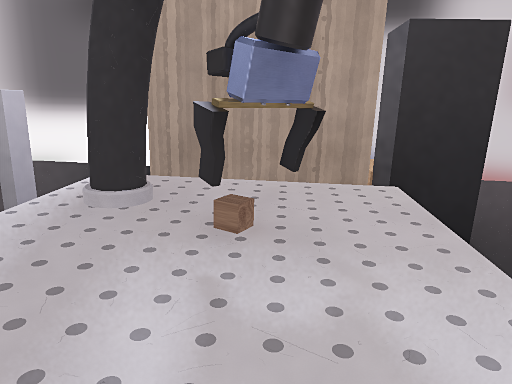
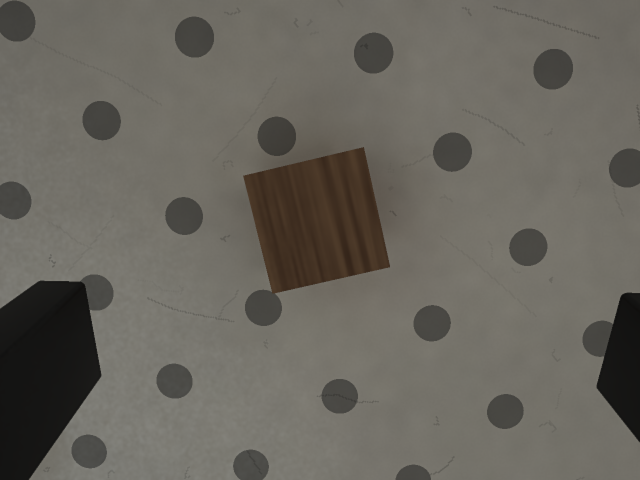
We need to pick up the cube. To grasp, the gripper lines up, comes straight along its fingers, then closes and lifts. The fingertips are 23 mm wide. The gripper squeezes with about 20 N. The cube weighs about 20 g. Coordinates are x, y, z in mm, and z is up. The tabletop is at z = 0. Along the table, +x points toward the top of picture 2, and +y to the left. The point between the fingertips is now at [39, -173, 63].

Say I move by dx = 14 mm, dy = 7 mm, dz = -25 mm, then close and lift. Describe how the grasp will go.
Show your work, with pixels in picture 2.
Open fingertips: [110, 246] and [524, 254]
Their height above the table: 38 mm
Way in: clear.
Between the pads: nothing. They close 3 mm short of it.
Answer: The fingers miss it, and close on air.

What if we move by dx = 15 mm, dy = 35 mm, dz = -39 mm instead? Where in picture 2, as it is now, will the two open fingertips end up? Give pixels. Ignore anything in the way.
[33, 236] and [405, 243]

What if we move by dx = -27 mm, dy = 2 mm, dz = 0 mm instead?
[89, 455] and [588, 467]
